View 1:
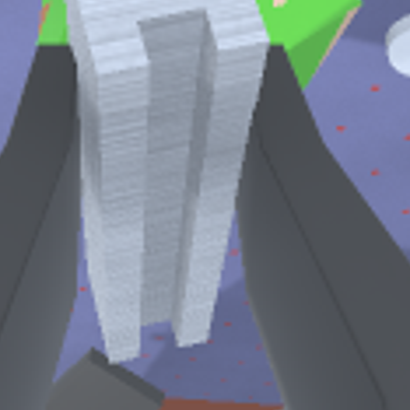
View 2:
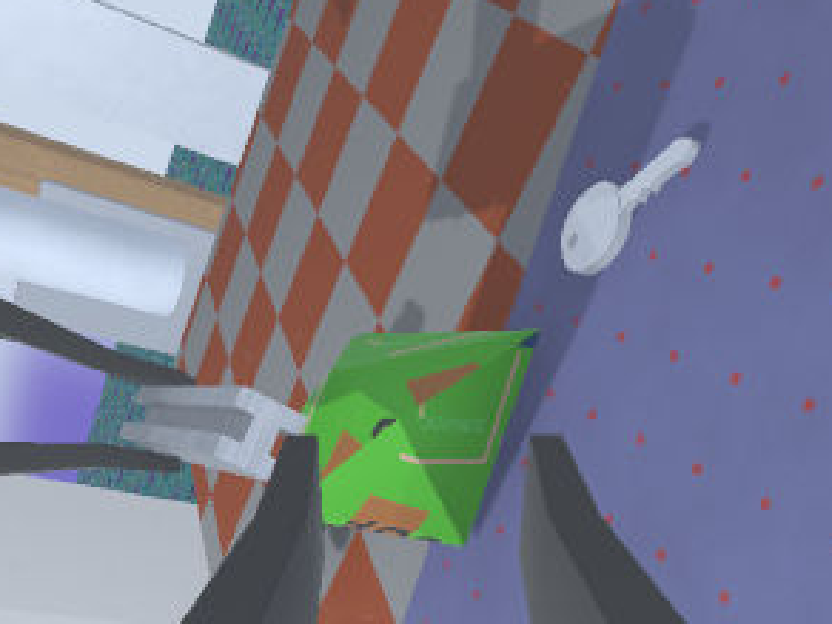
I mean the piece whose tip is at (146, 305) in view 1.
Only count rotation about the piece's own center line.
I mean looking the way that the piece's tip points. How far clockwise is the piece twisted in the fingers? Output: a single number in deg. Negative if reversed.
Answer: -14
